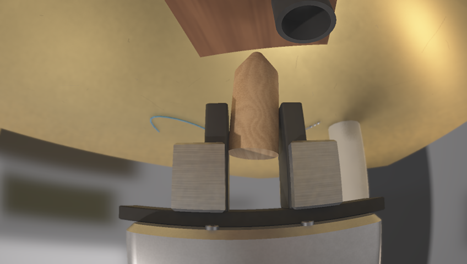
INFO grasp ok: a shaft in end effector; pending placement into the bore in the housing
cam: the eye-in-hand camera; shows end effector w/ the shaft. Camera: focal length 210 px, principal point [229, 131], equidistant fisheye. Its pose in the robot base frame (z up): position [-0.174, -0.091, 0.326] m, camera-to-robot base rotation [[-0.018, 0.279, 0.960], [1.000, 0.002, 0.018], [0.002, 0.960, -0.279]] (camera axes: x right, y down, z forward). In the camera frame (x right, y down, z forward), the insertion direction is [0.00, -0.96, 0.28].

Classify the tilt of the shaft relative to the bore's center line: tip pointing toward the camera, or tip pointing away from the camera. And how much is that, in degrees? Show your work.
Tip at [256, 55]
50 mm back along its center line: [253, 144]
If it were straight, that would be at [262, 146]
The difference has a component of 2.2 px toward the camera
At about 0.59 px/mm, that's 2.2 / 0.59 = 3.7 mm
Its rear end leans asin(3.7 / 50) = 4° that way, so its tip points away from the camera
Final answer: Away, 4°
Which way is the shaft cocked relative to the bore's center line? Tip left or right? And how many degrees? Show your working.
Tip at [256, 55]
50 mm back along its center line: [253, 144]
If it were straight, that would be at [262, 146]
The difference has a component of 7.5 px left
At about 2.2 px/mm, that's 7.5 / 2.2 = 3.4 mm
Its rear end leans asin(3.4 / 50) = 4° that way, so its tip points right
Final answer: Right, 4°
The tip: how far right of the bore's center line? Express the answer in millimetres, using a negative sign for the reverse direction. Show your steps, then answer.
Tip at [256, 55], bore at [306, 24]
Gap along the axis ≈ 0.5 mm
Pushed straight in, it lands at [256, 54]
Its miss has a component of 54.3 px left
Scale that way ≈ 1.98 px/mm
Offset = 54.3 / 1.98 = 27.4 mm
Final answer: -27.4
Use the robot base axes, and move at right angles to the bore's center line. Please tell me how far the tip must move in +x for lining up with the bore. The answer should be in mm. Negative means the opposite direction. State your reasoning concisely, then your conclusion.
Move right ≈ 27.4 mm, along [-0.32, 0.95, 0.00]
Move away from the camera ≈ -19.2 mm, along [0.95, 0.32, 0.00]
x: 27.4 × -0.32 + -19.2 × 0.95 = -27.0 mm
Final answer: -27.0
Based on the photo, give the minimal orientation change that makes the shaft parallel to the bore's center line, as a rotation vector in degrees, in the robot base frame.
[-5, 3, 0]
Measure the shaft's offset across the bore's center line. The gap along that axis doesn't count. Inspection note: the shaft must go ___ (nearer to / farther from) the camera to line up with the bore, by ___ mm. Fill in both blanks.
Nearer to, 19.2 mm
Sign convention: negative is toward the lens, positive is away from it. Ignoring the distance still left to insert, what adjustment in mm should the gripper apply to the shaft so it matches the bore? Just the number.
-19.2
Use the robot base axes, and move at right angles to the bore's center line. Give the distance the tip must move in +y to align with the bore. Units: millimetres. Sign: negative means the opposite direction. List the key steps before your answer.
Move right ≈ 27.4 mm, along [-0.32, 0.95, 0.00]
Move away from the camera ≈ -19.2 mm, along [0.95, 0.32, 0.00]
y: 27.4 × 0.95 + -19.2 × 0.32 = 19.9 mm
Final answer: +19.9
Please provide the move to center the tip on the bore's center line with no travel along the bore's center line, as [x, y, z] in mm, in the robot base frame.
[-26.9, 19.9, 0.0]
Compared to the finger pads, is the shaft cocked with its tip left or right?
Right
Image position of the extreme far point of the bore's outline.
[306, 40]
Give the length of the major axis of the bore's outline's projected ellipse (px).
50 px
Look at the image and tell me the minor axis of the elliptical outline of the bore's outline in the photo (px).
34 px
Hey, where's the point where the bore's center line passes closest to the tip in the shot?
[306, 24]
